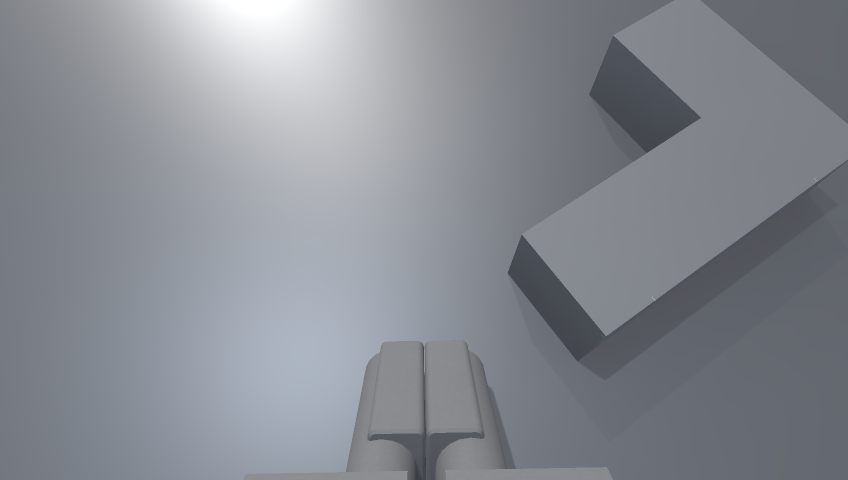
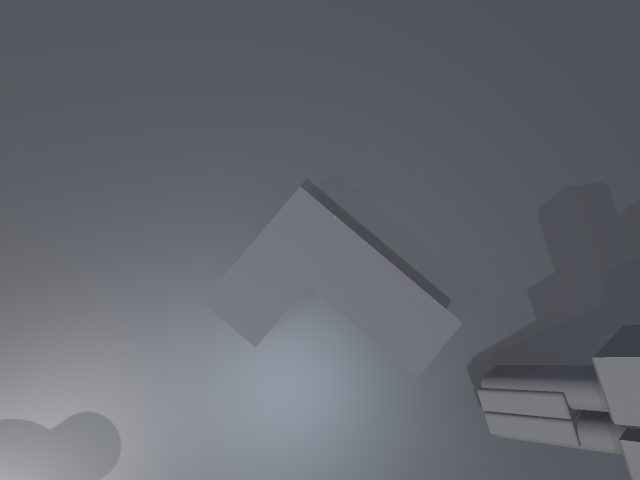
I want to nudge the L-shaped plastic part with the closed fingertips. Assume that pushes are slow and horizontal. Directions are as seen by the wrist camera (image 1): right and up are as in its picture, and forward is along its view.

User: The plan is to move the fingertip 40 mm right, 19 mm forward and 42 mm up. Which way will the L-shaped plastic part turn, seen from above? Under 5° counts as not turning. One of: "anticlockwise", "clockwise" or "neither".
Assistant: clockwise
